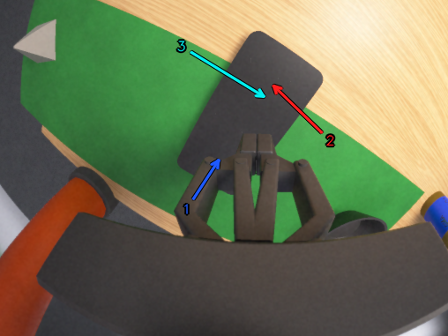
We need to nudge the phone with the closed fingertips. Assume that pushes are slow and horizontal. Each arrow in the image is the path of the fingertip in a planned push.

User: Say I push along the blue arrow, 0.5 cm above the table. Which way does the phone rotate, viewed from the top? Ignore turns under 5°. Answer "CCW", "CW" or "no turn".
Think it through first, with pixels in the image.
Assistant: The push goes from (193, 198) to (218, 160).
In the image, it goes mostly up.
The center of mass is at (243, 123).
The push's line passes through the center of mass.
Pushing up, through the center of mass, slides it with almost no turn.
Answer: no turn
